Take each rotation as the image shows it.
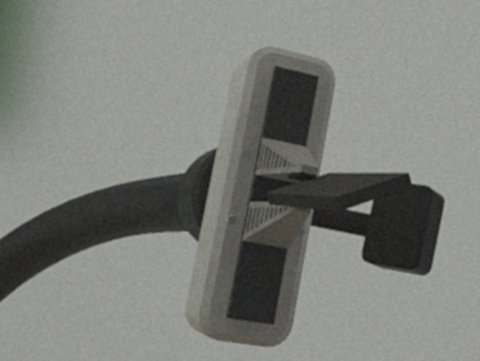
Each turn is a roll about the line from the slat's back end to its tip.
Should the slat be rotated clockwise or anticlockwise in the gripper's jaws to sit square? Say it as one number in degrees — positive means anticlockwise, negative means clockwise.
-28
